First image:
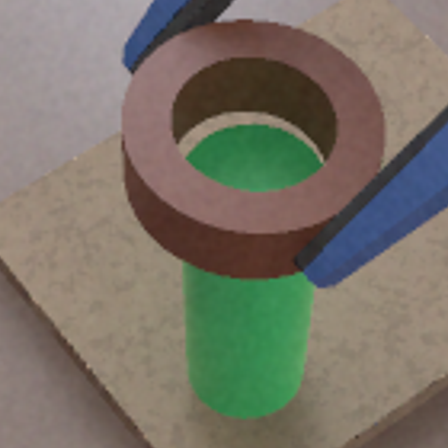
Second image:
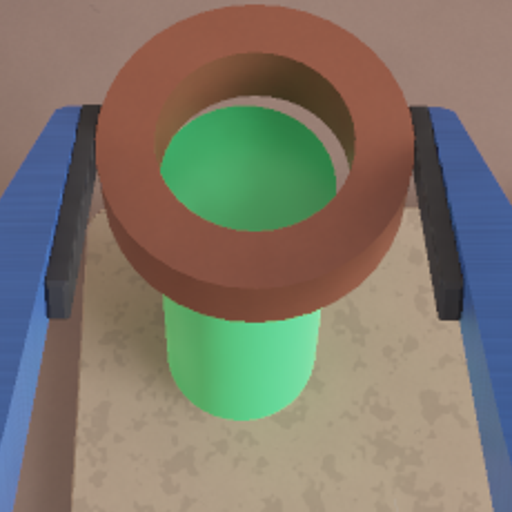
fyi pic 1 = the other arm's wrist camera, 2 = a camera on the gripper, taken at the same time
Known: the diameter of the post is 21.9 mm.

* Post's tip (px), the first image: [252, 185]
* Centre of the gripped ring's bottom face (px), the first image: [249, 174]
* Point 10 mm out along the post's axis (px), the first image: [254, 137]
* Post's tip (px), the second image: [245, 183]
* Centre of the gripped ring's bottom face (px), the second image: [254, 179]
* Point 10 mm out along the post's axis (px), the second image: [246, 141]
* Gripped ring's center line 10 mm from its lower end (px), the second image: [255, 140]
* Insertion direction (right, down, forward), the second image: [-0.02, 0.56, 0.83]
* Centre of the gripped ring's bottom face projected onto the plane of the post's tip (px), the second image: [254, 183]
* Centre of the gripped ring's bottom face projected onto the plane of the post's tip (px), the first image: [248, 179]
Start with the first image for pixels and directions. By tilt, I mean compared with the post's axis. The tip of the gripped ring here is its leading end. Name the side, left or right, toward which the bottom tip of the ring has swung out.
left
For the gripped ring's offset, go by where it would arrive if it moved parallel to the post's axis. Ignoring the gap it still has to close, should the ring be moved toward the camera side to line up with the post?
Yes
